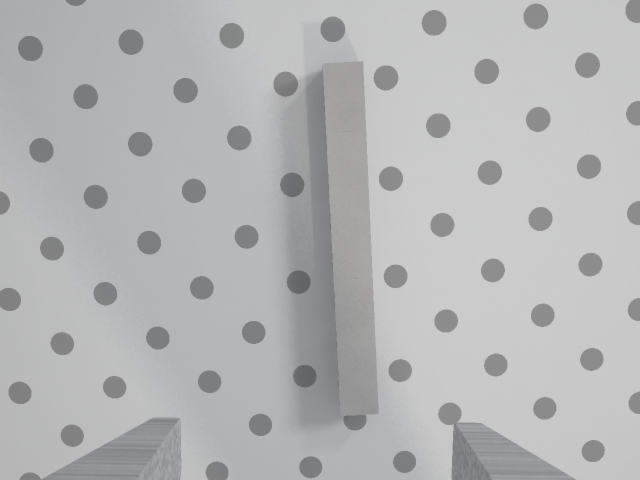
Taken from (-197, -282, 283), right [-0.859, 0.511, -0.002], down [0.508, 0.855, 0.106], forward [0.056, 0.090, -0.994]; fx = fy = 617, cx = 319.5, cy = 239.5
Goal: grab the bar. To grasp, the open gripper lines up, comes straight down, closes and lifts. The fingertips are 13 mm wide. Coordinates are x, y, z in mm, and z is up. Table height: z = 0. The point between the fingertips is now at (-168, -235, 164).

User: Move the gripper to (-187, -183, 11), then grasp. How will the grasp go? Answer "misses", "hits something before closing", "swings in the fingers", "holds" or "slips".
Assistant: hits something before closing

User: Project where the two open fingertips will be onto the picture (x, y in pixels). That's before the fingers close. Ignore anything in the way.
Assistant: (353, 373) and (474, 375)

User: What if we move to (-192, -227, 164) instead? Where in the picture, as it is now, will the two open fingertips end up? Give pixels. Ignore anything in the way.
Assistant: (301, 419) and (574, 424)
